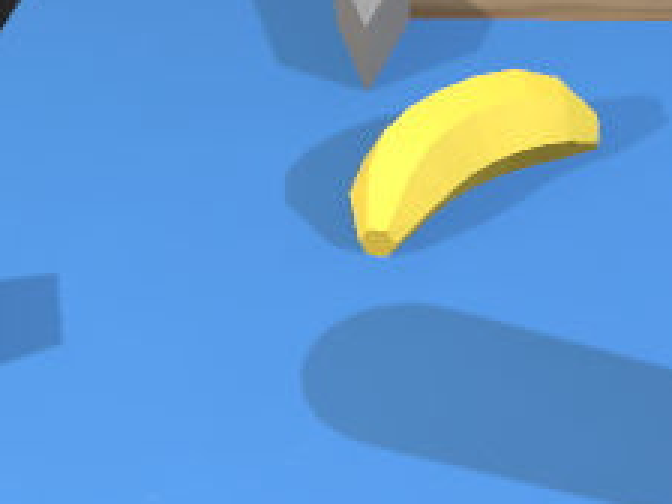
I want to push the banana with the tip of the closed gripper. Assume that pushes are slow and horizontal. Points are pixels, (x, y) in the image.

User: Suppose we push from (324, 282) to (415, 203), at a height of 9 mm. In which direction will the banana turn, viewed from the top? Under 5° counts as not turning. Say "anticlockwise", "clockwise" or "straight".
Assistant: straight
